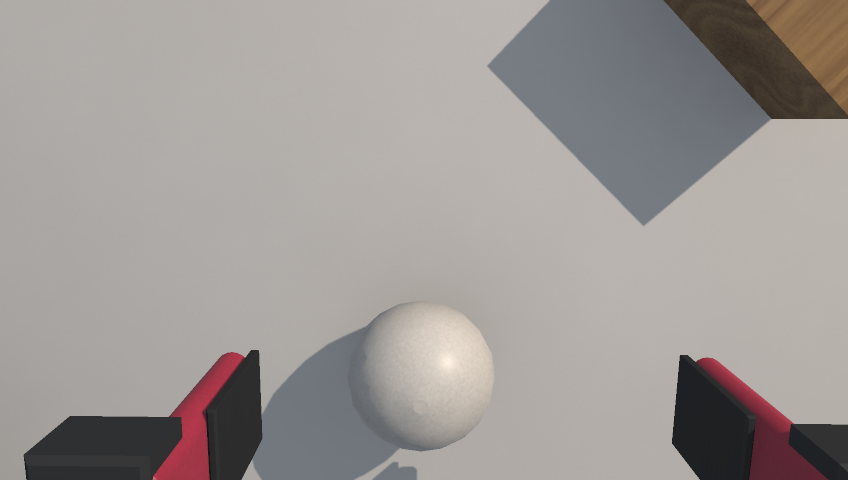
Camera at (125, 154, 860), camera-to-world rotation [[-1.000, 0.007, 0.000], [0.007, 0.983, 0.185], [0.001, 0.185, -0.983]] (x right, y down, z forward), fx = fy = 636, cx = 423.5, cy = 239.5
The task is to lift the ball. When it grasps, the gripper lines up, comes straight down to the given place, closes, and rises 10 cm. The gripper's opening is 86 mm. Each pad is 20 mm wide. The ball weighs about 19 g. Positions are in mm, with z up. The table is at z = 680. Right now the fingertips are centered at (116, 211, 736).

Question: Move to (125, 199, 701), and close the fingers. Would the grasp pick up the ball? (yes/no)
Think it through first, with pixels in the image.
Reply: Open fingertips: (260, 295) and (591, 299)
Their height above the table: 21 mm
Way in: clear.
The fingers overlap it by 14 mm from their tips.
They meet a corner or a slope.
That's too steep for friction to hold.
Answer: no

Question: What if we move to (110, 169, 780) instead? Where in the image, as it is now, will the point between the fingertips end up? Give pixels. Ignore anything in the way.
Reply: (542, 235)

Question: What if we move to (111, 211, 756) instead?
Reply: (502, 443)

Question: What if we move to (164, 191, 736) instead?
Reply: (229, 306)
